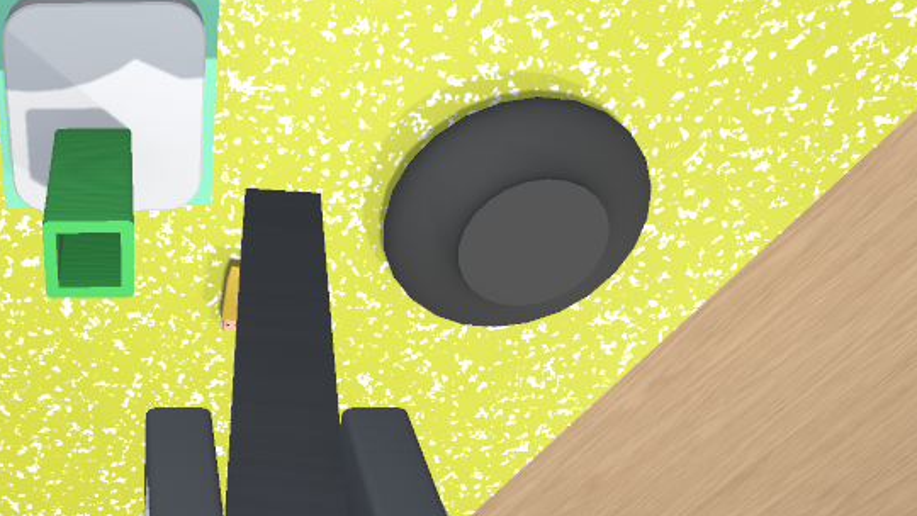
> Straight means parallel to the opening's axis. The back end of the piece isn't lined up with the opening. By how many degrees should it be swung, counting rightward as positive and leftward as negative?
+8°
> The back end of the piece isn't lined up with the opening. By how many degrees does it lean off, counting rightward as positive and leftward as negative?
-8°
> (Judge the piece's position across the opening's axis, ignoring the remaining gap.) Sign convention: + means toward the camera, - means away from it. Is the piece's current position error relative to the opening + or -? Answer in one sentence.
The error is +.
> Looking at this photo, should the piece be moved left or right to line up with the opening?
It should be moved left.
